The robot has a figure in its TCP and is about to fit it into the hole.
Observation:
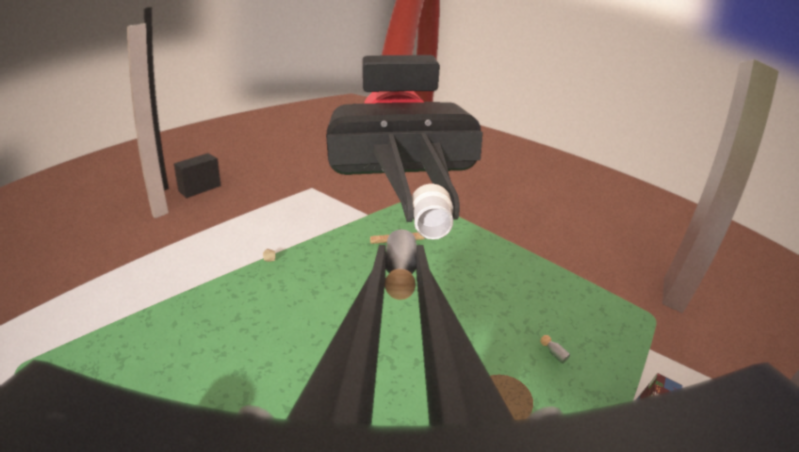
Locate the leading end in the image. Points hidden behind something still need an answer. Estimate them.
(401, 241)
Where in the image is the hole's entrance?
(434, 223)
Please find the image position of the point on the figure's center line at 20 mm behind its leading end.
(400, 267)
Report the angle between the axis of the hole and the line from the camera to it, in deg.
29
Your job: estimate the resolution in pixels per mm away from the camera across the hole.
1.8
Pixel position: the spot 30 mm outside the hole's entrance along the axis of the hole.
(439, 259)
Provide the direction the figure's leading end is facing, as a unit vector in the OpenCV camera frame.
[0.03, -0.47, 0.88]
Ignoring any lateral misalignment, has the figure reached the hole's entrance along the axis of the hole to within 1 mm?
No
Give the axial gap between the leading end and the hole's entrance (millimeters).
13.4
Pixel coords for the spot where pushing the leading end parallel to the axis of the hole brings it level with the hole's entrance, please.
(401, 226)
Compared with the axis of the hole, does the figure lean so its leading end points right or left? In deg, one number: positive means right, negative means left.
+1
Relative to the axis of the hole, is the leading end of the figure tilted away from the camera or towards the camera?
Away
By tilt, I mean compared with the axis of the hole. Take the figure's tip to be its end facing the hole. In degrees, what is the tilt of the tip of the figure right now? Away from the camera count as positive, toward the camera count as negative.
+2°
